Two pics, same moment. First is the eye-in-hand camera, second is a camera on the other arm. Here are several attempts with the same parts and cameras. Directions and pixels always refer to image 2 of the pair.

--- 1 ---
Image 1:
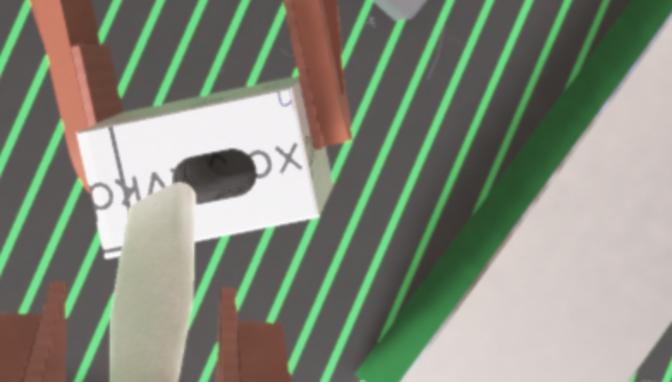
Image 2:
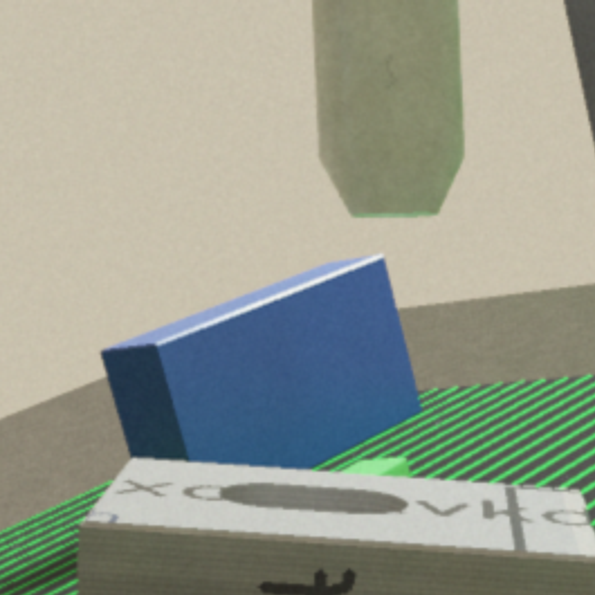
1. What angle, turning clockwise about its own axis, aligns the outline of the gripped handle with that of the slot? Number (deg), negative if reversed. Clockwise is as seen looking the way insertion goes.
14.4
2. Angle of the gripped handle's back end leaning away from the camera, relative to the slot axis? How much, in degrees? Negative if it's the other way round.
11.3
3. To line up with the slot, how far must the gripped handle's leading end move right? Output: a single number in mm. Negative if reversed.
-4.5
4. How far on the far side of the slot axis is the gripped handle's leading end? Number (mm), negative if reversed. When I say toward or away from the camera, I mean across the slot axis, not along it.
-0.7
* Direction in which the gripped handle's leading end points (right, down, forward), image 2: [0.04, 1.00, 0.06]

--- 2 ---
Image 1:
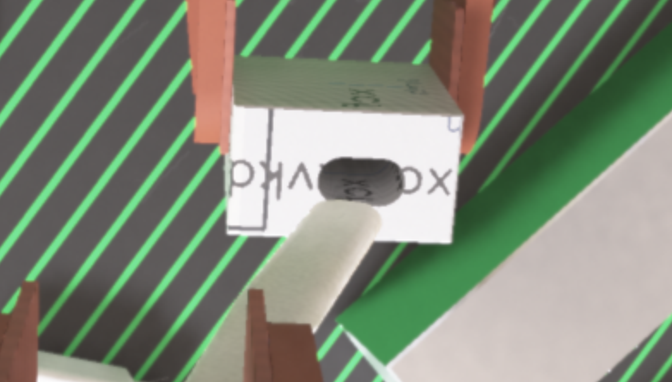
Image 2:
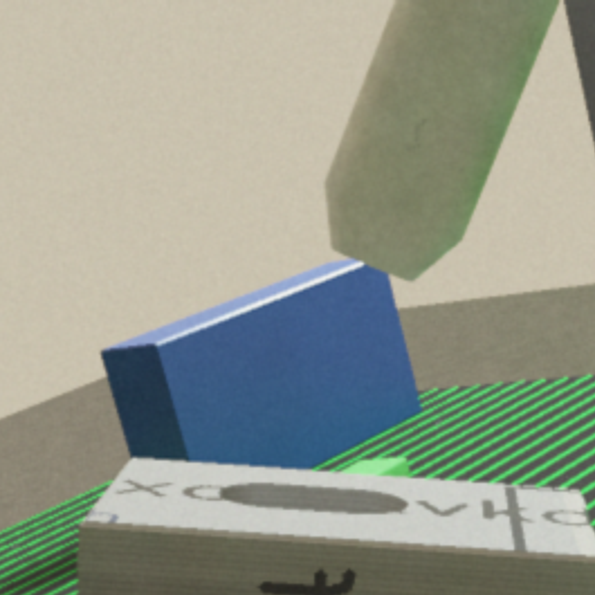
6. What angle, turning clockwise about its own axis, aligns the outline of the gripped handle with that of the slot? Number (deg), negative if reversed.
0.0
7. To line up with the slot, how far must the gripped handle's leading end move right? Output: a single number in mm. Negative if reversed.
-3.2
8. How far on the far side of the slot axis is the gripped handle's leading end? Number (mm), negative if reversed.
-1.1
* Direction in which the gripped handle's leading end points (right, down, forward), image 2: [-0.38, 0.90, 0.22]

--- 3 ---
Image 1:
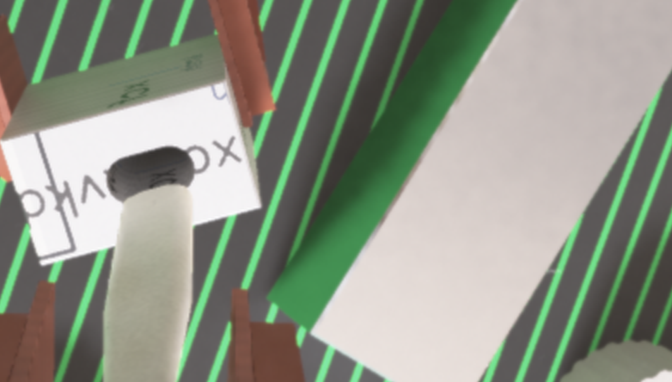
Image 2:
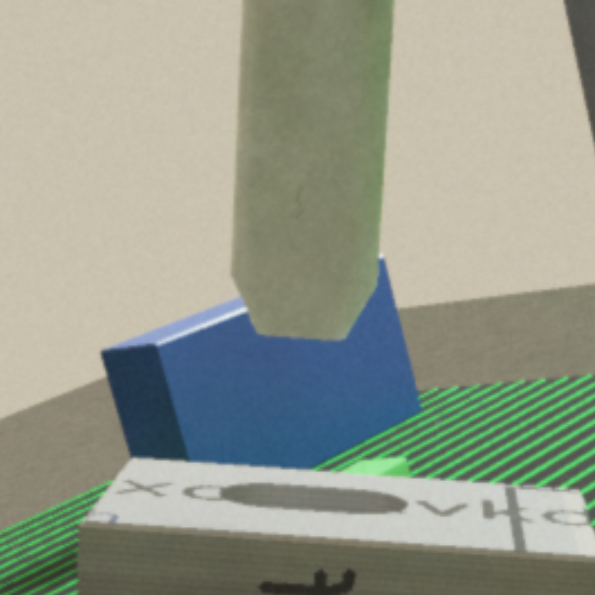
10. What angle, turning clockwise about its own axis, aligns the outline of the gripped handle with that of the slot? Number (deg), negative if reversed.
0.0
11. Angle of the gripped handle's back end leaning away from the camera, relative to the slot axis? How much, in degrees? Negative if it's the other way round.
0.1
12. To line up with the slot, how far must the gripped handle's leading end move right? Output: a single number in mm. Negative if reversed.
1.6
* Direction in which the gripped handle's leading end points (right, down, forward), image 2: [-0.07, 0.97, 0.24]
